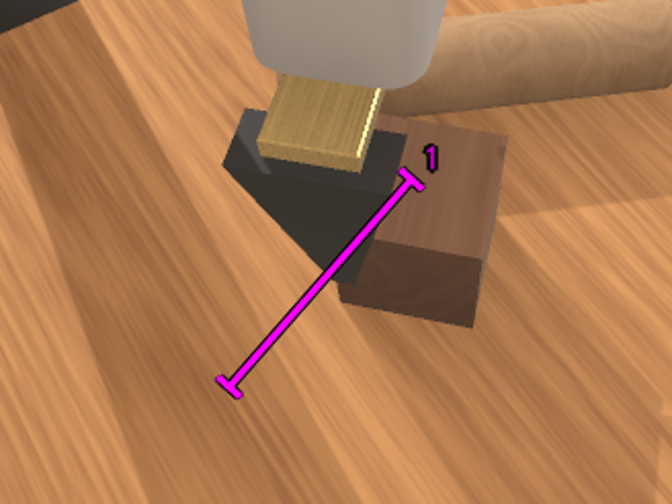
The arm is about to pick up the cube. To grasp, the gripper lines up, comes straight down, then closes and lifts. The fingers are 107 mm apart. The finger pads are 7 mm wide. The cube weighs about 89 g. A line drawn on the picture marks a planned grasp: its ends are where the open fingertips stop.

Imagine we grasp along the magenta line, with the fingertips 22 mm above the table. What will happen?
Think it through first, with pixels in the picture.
Open fingertips: (229, 386) and (411, 179)
Way in: a finger hits the cube at (405, 127).
Answer: A finger hits the cube on the way in.
